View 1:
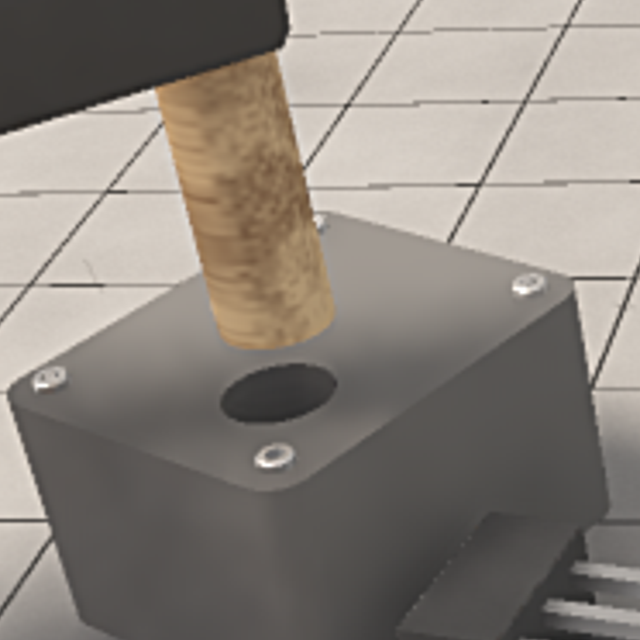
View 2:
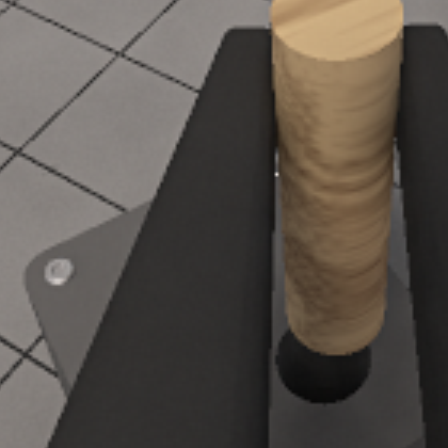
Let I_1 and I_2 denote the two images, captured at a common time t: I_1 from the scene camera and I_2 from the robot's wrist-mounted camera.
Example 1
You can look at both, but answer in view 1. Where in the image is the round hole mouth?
[278, 393]
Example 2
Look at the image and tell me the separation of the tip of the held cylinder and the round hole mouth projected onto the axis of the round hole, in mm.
10.4
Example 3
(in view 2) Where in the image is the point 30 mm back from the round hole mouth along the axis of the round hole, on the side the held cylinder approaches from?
[322, 240]
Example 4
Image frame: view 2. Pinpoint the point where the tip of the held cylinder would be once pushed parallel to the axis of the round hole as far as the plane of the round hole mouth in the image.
[335, 346]
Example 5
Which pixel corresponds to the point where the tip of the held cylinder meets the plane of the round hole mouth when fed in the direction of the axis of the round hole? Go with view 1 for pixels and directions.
[296, 395]
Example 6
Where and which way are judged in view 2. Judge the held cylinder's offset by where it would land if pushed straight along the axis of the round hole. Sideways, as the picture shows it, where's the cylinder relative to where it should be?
Too far right
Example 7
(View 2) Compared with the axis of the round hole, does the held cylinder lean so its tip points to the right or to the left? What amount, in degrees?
0.0 deg
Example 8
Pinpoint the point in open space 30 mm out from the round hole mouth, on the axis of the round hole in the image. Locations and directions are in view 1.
[221, 166]
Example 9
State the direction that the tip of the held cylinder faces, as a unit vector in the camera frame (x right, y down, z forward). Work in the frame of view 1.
[0.08, 0.81, 0.58]
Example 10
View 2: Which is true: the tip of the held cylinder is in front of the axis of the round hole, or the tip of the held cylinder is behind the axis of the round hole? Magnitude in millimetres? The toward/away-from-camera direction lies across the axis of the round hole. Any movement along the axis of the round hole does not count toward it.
1.7 mm behind
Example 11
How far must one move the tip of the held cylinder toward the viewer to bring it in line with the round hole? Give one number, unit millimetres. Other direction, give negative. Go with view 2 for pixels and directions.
1.7
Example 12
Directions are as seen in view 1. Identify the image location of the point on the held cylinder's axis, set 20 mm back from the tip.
[239, 165]
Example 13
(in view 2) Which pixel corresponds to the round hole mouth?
[323, 357]
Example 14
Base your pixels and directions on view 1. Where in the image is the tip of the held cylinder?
[277, 320]
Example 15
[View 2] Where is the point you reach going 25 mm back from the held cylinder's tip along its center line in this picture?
[336, 203]
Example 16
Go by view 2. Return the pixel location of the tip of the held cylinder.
[335, 309]
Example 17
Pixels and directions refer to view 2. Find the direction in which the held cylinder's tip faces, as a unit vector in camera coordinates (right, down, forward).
[0.01, 0.73, 0.68]
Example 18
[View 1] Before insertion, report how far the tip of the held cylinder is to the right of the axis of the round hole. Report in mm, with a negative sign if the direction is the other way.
1.9
